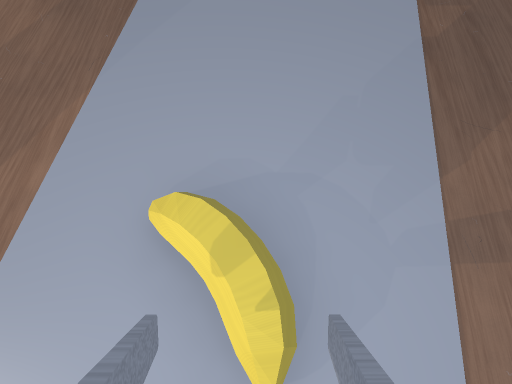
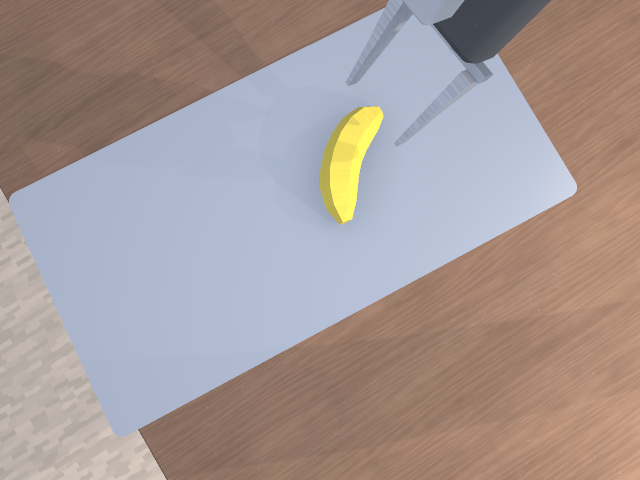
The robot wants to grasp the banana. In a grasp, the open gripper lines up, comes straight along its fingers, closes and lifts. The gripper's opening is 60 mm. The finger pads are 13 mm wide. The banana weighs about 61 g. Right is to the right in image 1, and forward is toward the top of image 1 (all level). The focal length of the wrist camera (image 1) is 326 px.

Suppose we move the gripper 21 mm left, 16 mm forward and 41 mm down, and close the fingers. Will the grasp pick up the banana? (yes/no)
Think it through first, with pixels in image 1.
Open fingertips: (141, 303) and (265, 303)
Their height above the table: 8 mm
Way in: a finger hits the banana at (266, 342).
Answer: no

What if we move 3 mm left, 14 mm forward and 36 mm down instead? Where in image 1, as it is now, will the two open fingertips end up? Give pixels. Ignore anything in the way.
(175, 305) and (303, 305)

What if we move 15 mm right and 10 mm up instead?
(194, 327) and (379, 327)

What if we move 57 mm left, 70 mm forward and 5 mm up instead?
(47, 156) and (183, 155)
